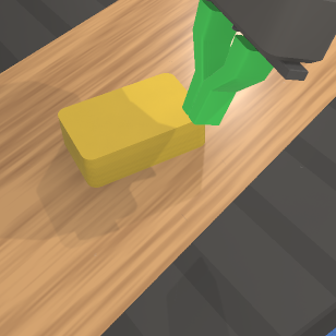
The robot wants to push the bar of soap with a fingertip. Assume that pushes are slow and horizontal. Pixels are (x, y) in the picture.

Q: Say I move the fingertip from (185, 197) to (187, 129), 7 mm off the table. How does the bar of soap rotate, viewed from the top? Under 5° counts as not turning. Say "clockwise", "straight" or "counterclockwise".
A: counterclockwise
